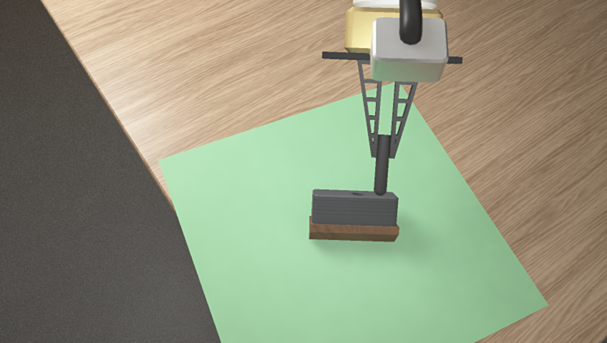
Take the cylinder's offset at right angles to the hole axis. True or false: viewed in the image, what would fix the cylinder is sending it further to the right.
False
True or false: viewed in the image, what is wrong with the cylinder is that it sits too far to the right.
True
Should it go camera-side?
No.
